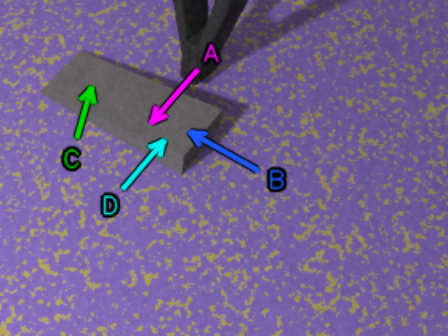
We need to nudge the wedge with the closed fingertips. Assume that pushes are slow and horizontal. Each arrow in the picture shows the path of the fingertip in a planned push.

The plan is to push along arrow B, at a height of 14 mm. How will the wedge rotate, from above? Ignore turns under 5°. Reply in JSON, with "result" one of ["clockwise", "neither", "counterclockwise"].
{"result": "neither"}
